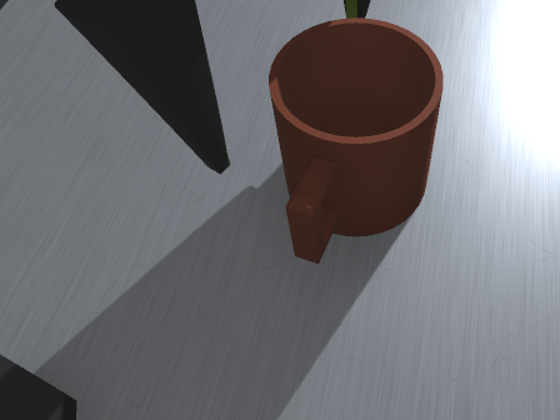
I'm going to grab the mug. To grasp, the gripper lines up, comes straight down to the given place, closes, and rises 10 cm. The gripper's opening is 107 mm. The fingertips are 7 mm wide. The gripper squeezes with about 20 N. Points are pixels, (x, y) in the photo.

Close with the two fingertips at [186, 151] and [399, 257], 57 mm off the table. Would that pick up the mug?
Yes.
